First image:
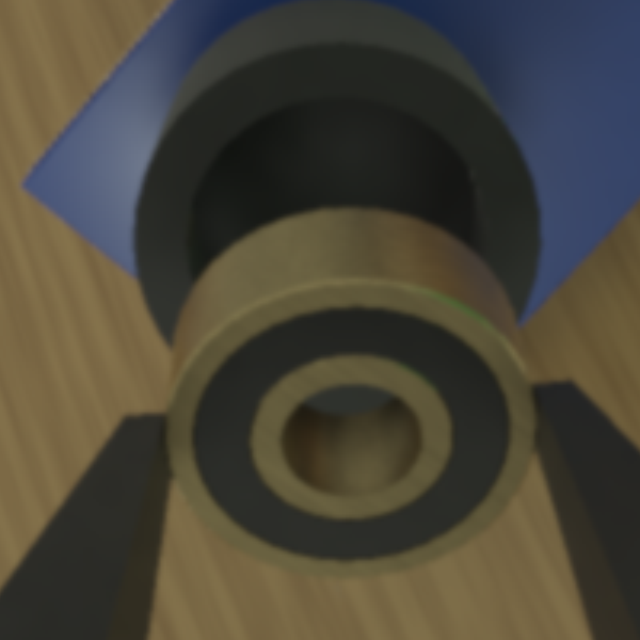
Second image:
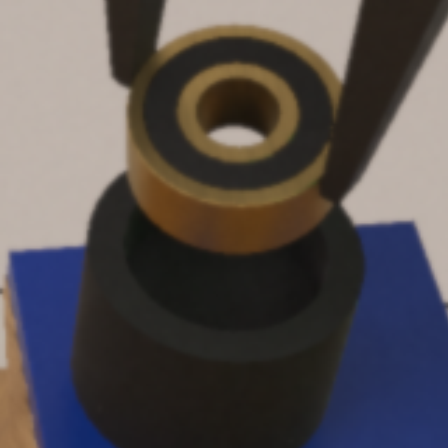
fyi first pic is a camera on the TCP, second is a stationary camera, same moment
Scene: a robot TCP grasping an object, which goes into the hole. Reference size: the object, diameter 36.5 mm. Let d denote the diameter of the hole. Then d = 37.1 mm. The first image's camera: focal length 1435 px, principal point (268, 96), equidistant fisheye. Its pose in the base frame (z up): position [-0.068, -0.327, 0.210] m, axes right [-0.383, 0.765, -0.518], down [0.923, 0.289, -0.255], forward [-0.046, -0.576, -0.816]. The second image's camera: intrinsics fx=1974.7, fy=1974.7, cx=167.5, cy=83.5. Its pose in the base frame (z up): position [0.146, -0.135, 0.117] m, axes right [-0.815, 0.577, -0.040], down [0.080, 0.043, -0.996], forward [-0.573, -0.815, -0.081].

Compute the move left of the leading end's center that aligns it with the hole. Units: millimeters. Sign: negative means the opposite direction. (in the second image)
-1.7
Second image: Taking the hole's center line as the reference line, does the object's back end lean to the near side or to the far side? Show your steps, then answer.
If it were straight, the object would be seen about 44° from end-on
It's seen about 34° from end-on
Its back end leans 44 - 34 = 10° to the near side, so its leading end points to the far side
=> near side
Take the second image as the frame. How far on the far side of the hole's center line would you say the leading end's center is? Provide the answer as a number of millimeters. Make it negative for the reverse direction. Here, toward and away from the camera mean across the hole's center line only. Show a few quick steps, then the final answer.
The second image: leading end at (234, 160), hole at (226, 248)
The first image: leading end at (346, 361), hole at (337, 245)
Let g be the gap along the axis, d the offset away from the second image's camera, and s the offset to the right in the second image
s ≈ -1.7 mm
In the second image it looks 14.6 mm out along the axis: 0.66 g + 0.75 d = 14.6
In the first image it looks 12.3 mm out along the axis: 0.32 g - 0.87 d - 0.38 s = 12.3
Solving: g = 26.3 mm, d = -3.7 mm
=> -3.7
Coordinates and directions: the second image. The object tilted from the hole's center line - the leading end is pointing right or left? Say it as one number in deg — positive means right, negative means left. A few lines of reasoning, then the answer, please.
Leading end at (234, 160)
10 mm back along its center line: (237, 126)
If it were straight, that would be at (243, 119)
The difference has a component of 4.6 px left
At about 6.09 px/mm, that's 4.6 / 6.09 = 0.8 mm
Its back end leans asin(0.8 / 10) = 5° that way, so its leading end points right
=> +5
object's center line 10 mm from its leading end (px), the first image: (350, 416)
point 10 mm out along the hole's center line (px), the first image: (340, 272)
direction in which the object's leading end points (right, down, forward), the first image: [0.01, -0.39, 0.92]
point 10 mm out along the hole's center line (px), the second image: (234, 211)
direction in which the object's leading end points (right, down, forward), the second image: [-0.01, 0.60, 0.80]
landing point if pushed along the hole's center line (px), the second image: (214, 262)
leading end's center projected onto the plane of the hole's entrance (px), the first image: (339, 276)
